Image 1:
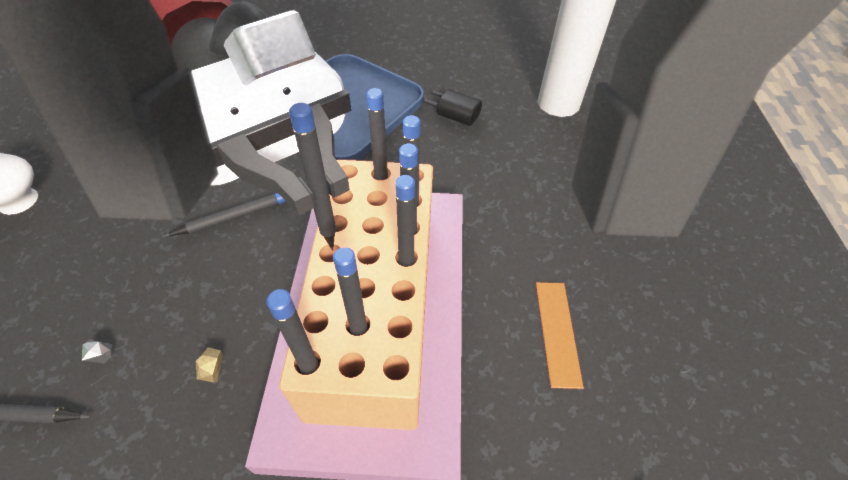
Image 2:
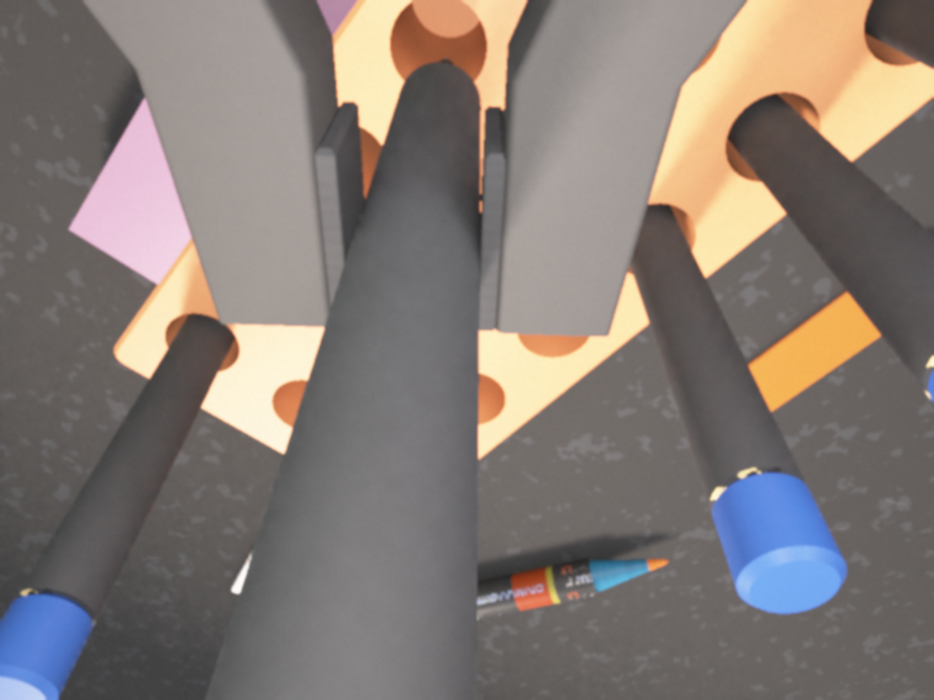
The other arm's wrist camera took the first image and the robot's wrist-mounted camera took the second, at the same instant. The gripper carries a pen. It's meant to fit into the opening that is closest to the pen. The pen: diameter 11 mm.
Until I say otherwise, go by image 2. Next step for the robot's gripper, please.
It's lined up and straight, so slide it straight in.
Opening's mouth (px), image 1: (330, 253)
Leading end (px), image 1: (332, 250)
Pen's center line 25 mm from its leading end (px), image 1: (327, 227)
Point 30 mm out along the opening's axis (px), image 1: (324, 226)
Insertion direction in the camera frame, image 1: [-0.02, 0.60, 0.80]
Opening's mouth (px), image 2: (438, 47)
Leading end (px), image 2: (446, 61)
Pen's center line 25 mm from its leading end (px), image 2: (438, 112)
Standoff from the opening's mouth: 4 mm
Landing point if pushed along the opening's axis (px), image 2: (447, 55)
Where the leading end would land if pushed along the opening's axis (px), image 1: (333, 253)

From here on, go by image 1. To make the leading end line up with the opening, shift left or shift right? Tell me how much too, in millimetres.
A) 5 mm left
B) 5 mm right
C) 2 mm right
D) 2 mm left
D

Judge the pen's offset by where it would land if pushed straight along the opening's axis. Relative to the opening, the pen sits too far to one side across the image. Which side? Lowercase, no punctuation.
right
